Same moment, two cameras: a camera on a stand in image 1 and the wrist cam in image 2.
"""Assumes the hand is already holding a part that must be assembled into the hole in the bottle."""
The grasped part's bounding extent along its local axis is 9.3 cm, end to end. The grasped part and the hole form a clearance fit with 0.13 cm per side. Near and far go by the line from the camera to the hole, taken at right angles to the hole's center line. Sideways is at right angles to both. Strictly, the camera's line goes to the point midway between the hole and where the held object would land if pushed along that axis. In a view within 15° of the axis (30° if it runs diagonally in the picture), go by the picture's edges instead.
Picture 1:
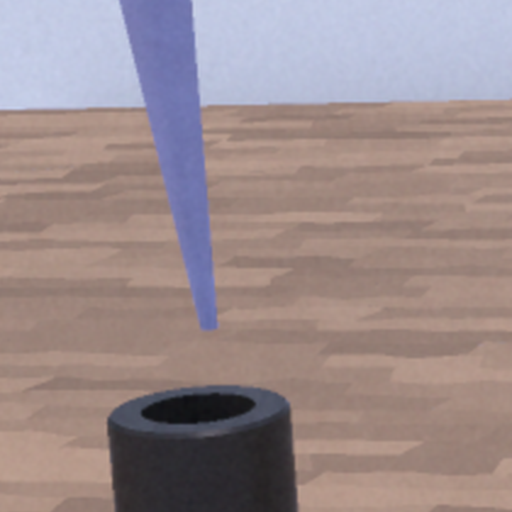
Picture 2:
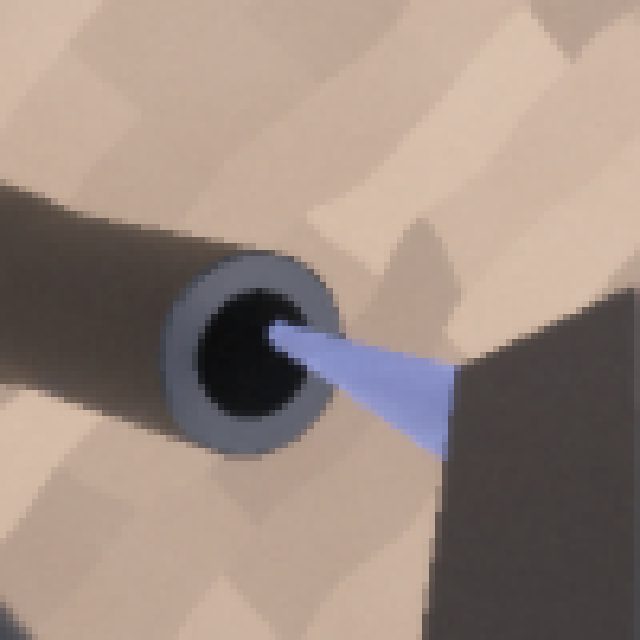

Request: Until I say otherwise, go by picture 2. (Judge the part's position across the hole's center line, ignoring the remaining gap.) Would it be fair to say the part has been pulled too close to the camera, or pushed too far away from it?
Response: pulled
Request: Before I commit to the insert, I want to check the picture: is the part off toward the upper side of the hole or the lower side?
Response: It's off toward the upper side in the picture.
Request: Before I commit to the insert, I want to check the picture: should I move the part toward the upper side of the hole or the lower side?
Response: Move it toward the lower side in the picture.
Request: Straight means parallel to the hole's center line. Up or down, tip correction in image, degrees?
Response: Down 5°
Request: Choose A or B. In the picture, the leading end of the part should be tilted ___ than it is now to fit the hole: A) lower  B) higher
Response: A
